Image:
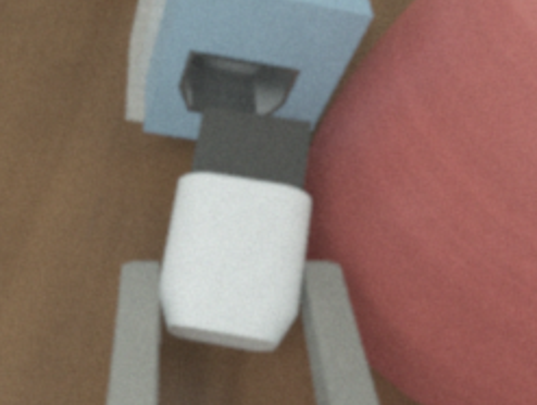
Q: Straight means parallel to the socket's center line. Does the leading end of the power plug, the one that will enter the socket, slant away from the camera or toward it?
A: toward
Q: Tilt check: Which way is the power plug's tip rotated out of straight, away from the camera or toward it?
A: The tip is rotated 17.8° toward the camera.
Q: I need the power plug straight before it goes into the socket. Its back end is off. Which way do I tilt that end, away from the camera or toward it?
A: Toward the camera.
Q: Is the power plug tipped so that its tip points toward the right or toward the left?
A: Its tip points toward the right.
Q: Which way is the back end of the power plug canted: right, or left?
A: It's canted left.
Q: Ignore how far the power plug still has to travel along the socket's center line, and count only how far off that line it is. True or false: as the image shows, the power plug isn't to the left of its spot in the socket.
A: True
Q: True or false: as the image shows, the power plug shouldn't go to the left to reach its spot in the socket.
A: False
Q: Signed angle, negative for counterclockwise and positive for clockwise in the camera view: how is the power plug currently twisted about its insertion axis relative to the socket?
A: -12.8°
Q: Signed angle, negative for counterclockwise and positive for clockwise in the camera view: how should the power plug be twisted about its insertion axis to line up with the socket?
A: 12.8°
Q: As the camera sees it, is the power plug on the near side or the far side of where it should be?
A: the far side
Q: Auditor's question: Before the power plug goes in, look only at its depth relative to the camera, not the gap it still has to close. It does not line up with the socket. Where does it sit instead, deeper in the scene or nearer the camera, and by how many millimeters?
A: Deeper in the scene, 1.0 mm
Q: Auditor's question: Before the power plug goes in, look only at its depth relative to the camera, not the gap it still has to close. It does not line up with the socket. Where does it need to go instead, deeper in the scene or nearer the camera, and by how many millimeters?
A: Nearer the camera, 1.0 mm
